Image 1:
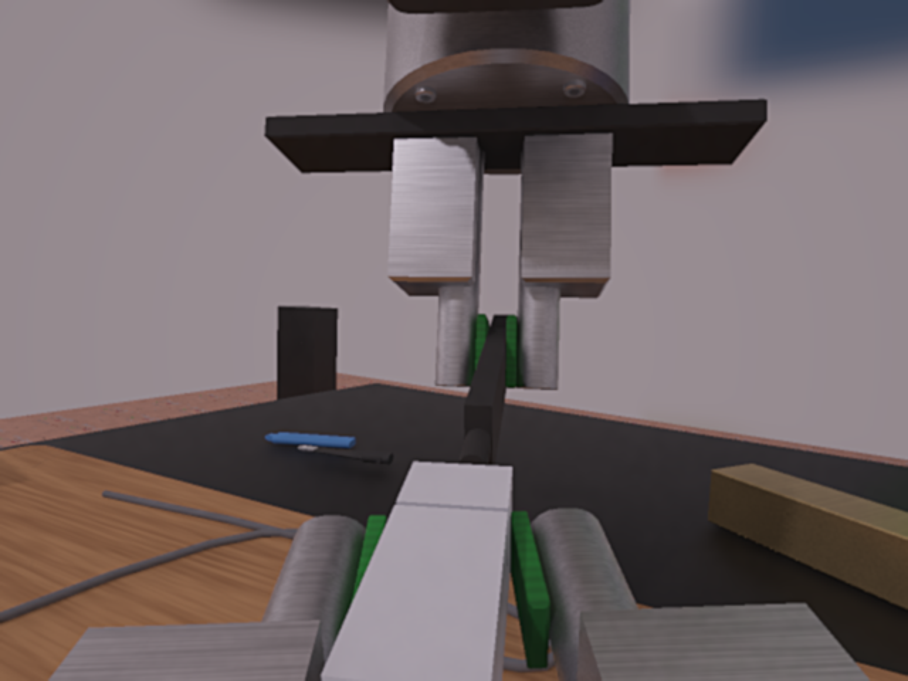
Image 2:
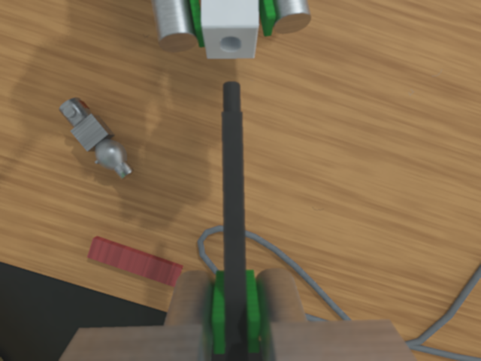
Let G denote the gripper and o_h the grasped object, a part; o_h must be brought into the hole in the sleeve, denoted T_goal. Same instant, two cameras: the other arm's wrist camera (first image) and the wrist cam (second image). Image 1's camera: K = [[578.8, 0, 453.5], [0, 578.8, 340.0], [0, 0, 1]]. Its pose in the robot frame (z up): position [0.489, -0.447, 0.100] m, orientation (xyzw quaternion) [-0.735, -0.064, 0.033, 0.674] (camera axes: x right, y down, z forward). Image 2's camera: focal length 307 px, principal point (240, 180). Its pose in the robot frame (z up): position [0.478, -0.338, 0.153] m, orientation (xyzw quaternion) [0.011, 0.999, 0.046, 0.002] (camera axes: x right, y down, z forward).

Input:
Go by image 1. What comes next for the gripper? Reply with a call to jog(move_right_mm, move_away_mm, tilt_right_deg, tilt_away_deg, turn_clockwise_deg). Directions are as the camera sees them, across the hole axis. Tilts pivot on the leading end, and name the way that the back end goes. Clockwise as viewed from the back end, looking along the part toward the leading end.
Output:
jog(0.0, 0.0, 0, 0, 0)
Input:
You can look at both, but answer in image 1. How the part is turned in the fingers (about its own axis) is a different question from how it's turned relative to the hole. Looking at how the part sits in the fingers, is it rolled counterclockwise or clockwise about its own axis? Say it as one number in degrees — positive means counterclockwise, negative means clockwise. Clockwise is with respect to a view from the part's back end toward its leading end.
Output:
0
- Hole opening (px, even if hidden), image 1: (463, 511)
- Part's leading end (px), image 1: (472, 471)
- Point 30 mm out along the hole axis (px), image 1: (483, 423)
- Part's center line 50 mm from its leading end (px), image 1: (495, 369)
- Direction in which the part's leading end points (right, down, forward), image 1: [-0.14, 0.28, -0.95]
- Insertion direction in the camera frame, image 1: [-0.14, 0.28, -0.95]
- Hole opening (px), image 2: (230, 44)
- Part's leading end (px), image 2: (231, 85)
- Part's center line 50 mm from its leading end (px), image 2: (235, 283)
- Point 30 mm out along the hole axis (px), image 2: (232, 155)
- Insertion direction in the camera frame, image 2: [-0.02, -0.99, 0.11]
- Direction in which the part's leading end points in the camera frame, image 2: [-0.02, -0.99, 0.11]
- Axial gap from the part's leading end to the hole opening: 11.5 mm
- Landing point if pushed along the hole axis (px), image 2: (230, 44)
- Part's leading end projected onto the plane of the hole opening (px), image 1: (463, 510)
